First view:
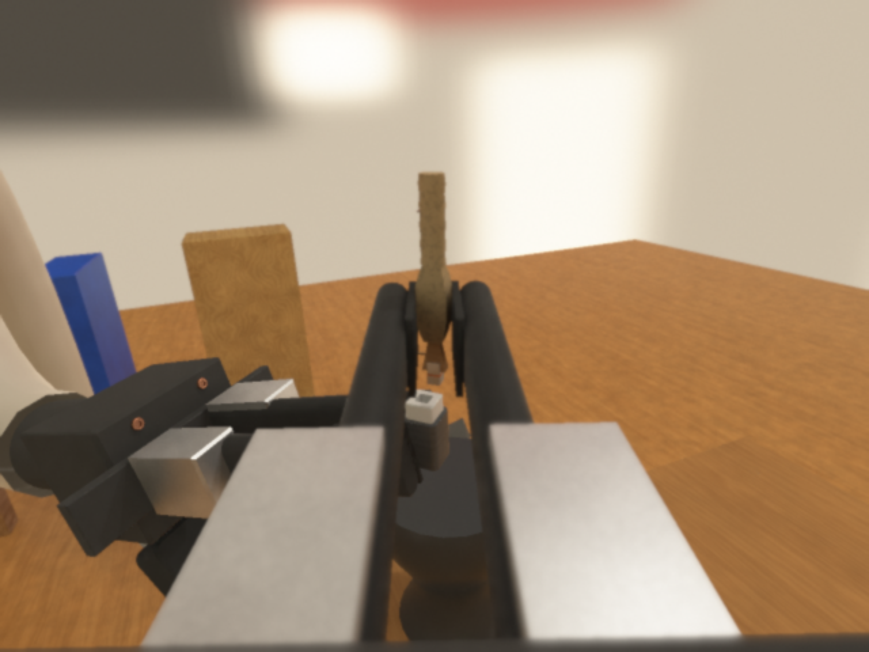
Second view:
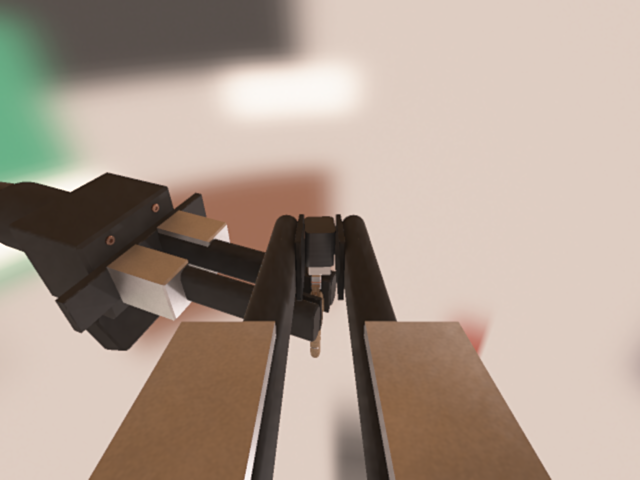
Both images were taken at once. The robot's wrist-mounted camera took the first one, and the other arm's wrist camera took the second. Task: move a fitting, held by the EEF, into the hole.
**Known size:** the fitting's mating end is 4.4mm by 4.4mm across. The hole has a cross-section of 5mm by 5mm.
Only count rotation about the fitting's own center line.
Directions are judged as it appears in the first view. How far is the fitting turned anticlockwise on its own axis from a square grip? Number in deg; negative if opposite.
-17.9

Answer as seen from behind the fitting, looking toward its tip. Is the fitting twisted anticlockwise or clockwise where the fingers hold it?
clockwise

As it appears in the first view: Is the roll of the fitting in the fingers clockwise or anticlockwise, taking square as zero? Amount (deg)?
17.9° clockwise
